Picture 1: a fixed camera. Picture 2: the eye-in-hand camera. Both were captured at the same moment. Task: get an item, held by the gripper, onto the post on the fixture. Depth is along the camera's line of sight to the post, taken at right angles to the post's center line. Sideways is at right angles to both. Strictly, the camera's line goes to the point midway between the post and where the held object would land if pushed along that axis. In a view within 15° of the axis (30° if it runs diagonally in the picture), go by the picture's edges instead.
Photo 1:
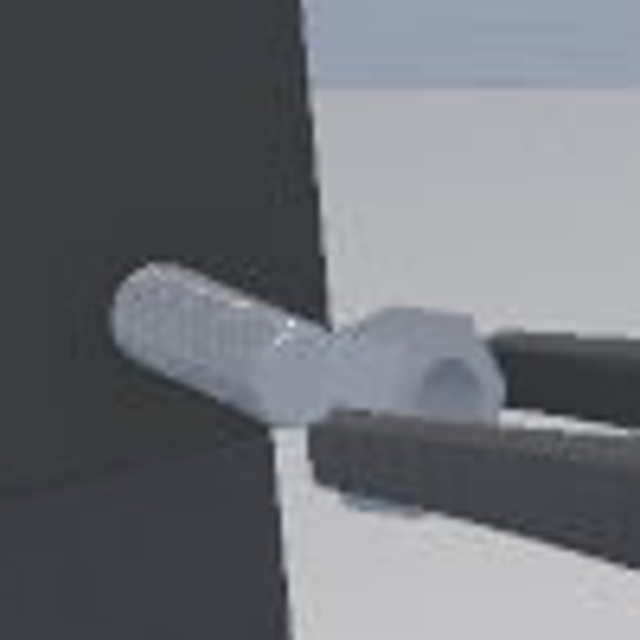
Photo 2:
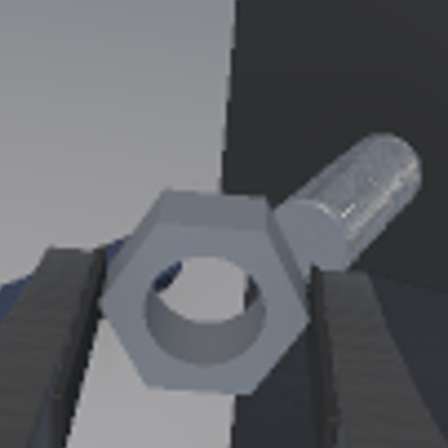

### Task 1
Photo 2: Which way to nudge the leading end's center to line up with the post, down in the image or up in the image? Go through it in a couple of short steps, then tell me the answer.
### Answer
Leading end at [208, 272], post at [305, 243]
Gap along the axis ≈ 21.0 mm
Pushed straight on, it lands at [278, 215]
Its miss has a component of 24.6 px up in the image
Scale that way ≈ 7.35 px/mm
Offset = 24.6 / 7.35 = 3.3 mm
Final answer: Down
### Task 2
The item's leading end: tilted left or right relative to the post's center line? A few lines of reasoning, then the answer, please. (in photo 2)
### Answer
Leading end at [208, 272]
10 mm back along its center line: [204, 311]
If it were straight, that would be at [167, 305]
The difference has a component of 34.2 px right
At about 8.68 px/mm, that's 34.2 / 8.68 = 3.9 mm
Its back end leans asin(3.9 / 10) = 23° that way, so its leading end points left
Final answer: Left
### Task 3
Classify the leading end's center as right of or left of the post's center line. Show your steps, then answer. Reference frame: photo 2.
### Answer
Leading end at [208, 272], post at [305, 243]
Gap along the axis ≈ 21.0 mm
Pushed straight on, it lands at [278, 215]
Its miss has a component of 27.9 px left
Scale that way ≈ 7.35 px/mm
Offset = 27.9 / 7.35 = 3.8 mm
Final answer: Left
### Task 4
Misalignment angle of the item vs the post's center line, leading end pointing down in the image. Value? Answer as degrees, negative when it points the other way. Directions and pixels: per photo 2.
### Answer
-2
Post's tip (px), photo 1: [304, 378]
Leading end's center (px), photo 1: [366, 405]
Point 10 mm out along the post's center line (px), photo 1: [350, 399]
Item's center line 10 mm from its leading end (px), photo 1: [444, 417]
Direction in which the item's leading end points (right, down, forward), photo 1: [-0.88, -0.12, 0.46]
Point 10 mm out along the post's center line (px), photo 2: [276, 270]
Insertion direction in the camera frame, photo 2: [0.39, -0.34, 0.86]
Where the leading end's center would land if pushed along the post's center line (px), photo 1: [268, 361]
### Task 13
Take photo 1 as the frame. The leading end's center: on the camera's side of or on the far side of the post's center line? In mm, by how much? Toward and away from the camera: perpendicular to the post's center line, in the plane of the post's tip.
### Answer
Camera's side, 5.1 mm
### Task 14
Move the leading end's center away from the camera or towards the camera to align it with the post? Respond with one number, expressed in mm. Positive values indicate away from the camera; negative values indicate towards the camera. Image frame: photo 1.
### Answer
5.1
